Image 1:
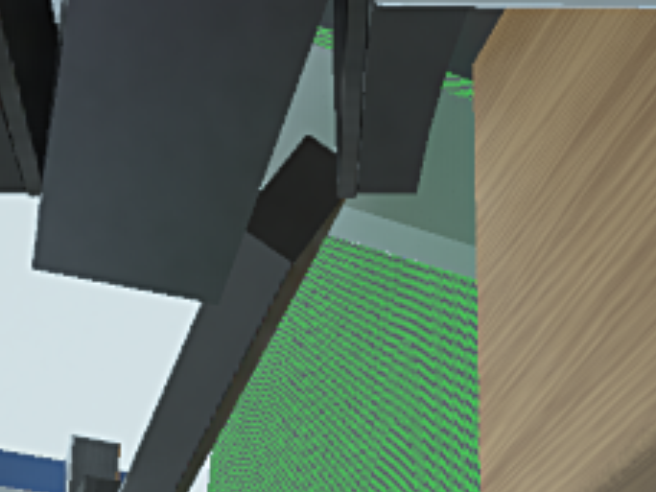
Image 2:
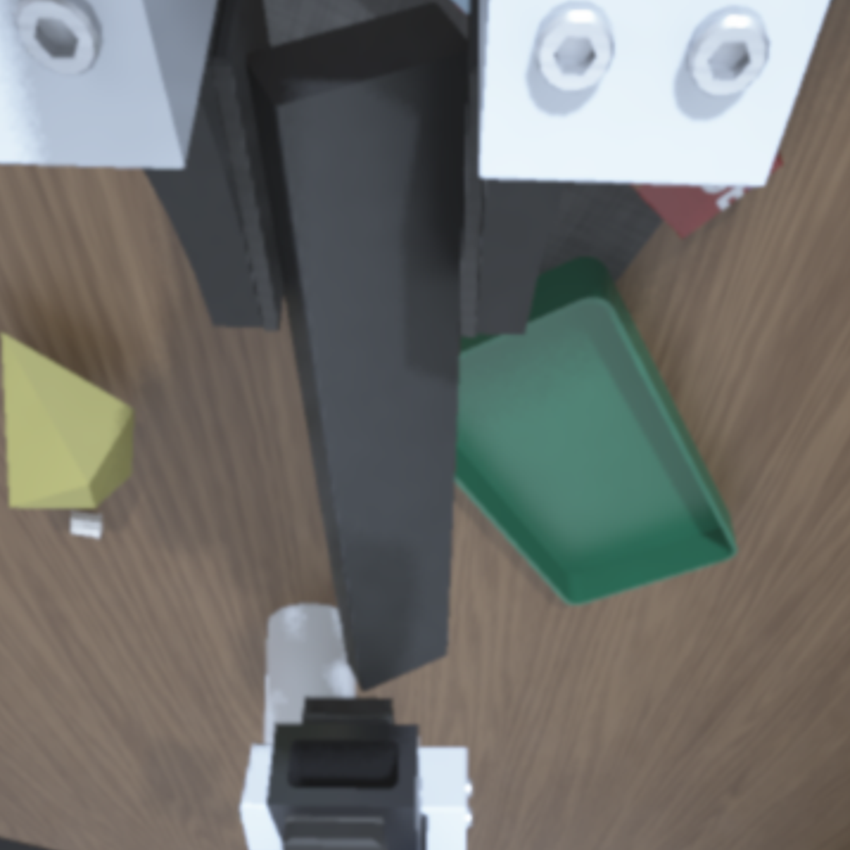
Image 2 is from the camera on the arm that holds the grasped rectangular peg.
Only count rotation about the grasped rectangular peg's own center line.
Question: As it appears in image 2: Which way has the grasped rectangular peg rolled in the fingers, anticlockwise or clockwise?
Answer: anticlockwise
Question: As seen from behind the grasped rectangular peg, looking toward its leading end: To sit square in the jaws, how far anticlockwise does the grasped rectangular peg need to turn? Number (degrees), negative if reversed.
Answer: -28
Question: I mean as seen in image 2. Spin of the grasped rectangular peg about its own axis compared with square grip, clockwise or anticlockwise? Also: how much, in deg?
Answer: 28° anticlockwise
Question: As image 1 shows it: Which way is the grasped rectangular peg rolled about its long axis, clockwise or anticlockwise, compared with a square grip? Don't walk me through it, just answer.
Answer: clockwise
